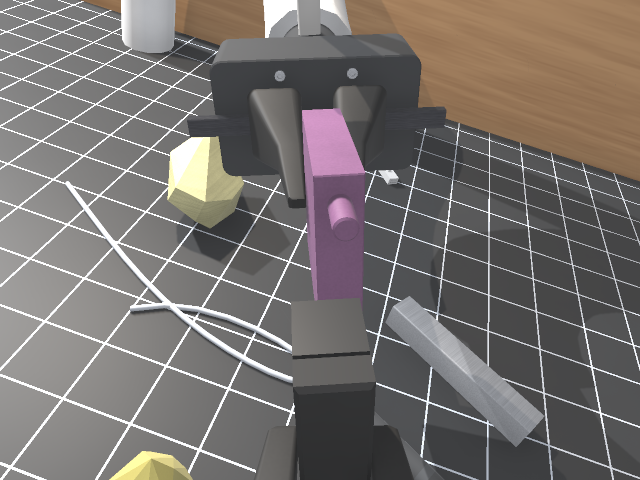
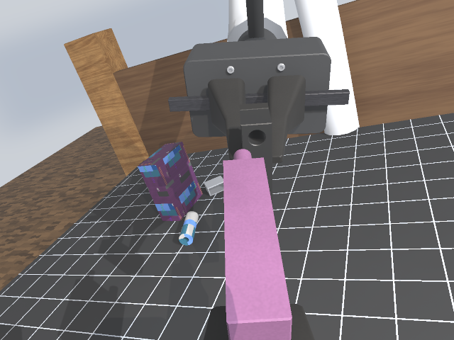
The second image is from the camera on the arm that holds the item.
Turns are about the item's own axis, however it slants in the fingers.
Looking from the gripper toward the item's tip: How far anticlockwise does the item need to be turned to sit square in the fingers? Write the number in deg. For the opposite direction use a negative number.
0
